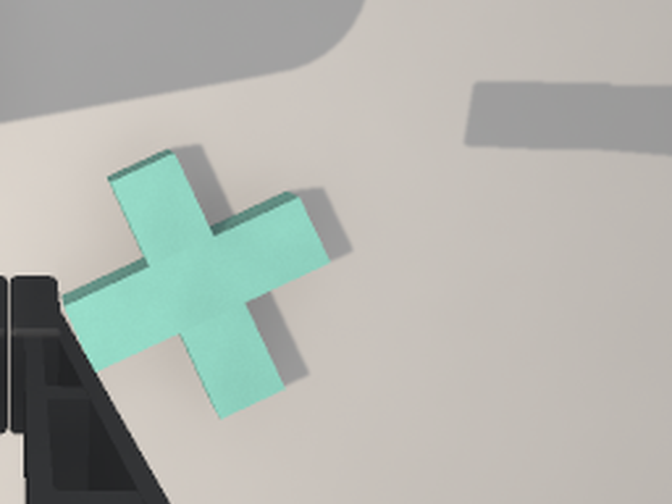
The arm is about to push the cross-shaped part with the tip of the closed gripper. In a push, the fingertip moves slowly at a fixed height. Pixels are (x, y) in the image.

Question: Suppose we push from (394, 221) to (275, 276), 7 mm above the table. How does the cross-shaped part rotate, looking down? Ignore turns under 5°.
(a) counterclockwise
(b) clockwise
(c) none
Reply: b
